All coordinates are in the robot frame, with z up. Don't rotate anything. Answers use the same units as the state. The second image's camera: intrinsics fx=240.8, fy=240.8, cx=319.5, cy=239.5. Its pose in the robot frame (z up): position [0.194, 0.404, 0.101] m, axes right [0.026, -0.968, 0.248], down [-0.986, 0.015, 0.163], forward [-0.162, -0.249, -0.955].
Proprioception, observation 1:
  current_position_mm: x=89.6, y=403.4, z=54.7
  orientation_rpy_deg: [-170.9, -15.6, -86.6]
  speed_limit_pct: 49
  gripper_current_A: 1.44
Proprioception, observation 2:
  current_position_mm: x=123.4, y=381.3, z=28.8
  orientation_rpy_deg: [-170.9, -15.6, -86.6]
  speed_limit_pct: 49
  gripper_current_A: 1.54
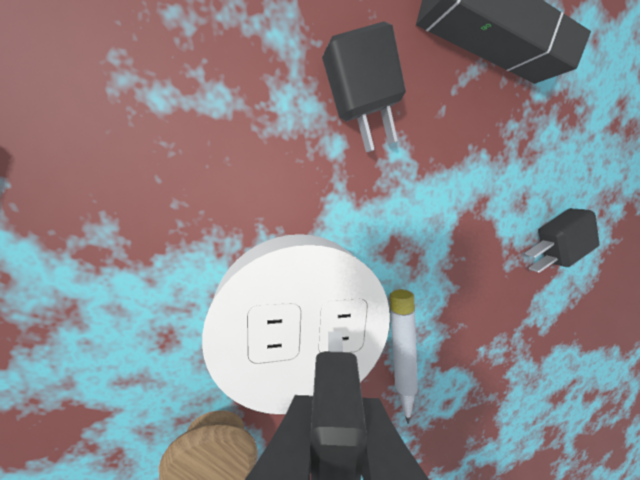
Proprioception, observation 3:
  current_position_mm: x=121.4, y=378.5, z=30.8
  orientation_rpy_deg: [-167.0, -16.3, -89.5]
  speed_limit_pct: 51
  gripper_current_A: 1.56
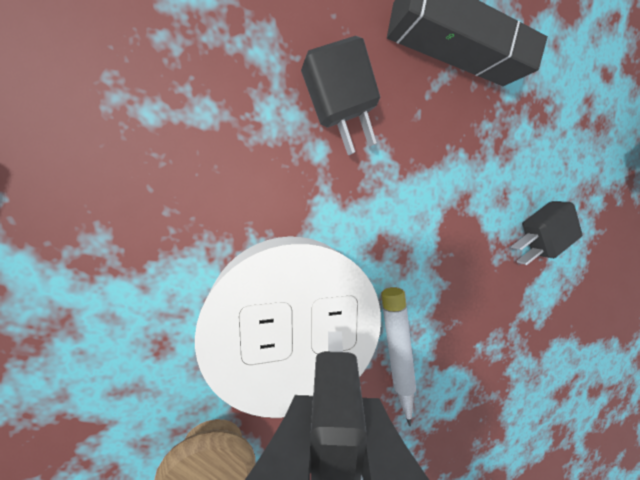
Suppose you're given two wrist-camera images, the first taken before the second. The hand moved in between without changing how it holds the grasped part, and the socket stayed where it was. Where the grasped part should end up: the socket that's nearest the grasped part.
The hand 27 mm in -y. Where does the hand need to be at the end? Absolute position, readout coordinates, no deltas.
x=121.4, y=351.5, z=30.8
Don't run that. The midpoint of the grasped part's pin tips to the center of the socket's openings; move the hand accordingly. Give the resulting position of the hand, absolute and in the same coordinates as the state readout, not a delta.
x=125.8, y=375.9, z=23.0
